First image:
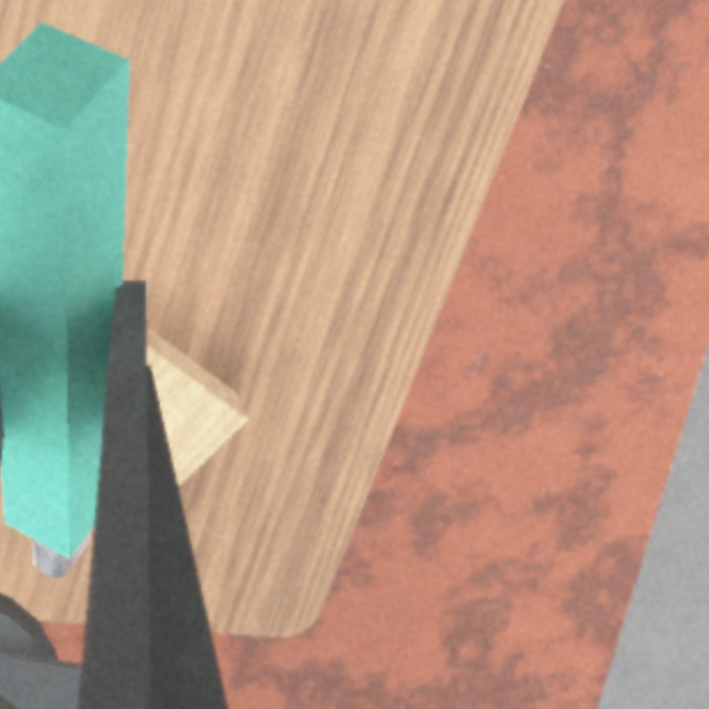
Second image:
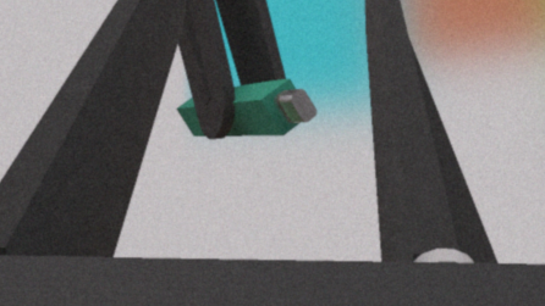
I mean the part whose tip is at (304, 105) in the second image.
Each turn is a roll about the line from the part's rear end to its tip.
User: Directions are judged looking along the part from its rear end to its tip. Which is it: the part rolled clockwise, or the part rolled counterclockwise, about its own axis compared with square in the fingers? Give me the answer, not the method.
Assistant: clockwise

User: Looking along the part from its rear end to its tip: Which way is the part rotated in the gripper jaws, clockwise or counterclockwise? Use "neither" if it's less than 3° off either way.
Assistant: clockwise

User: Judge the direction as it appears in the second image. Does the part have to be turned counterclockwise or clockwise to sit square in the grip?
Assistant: clockwise
